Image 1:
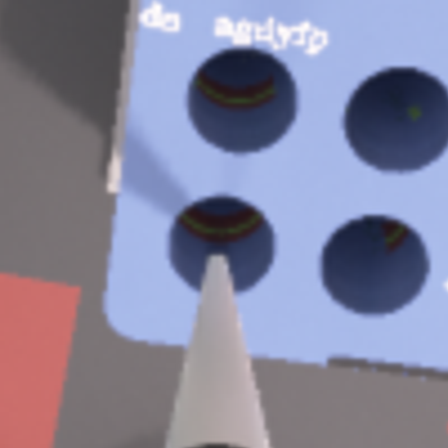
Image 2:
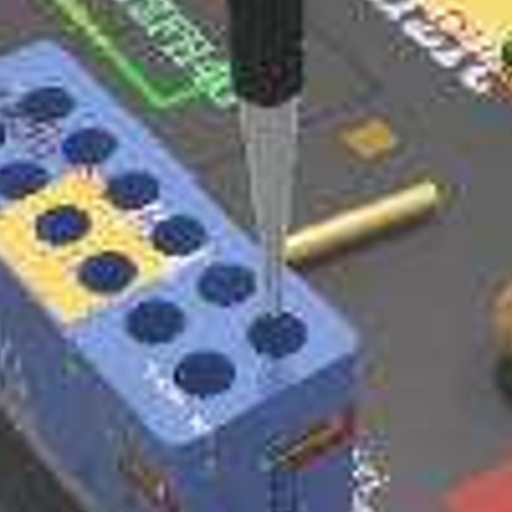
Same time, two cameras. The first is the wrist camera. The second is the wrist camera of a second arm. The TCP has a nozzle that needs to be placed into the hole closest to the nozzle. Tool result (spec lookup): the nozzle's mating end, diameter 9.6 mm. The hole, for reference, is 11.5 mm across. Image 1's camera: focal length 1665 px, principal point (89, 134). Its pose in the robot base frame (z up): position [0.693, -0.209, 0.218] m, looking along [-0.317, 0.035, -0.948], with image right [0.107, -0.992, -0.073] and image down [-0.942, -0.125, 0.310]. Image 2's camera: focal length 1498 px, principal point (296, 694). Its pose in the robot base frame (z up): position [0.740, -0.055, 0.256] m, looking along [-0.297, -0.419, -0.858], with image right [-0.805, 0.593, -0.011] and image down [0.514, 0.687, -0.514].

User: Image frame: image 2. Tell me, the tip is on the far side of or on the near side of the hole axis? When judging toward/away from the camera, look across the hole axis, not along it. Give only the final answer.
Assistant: near side

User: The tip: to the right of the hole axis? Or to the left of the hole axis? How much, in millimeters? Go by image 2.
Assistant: 0.2 mm left
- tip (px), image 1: (217, 263)
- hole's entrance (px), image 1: (221, 246)
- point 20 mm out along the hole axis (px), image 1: (221, 326)
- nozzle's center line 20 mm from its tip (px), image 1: (217, 347)
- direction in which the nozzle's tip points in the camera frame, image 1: [0.07, -0.31, 0.95]
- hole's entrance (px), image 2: (277, 334)
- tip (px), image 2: (275, 313)
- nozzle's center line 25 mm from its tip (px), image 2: (271, 202)
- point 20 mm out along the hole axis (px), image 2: (274, 250)
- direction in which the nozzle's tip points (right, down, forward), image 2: [0.01, 0.51, 0.86]
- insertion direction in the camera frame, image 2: [0.01, 0.51, 0.86]
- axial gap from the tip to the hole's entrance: 6.1 mm
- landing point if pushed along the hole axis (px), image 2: (276, 337)
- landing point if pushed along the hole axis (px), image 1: (217, 240)
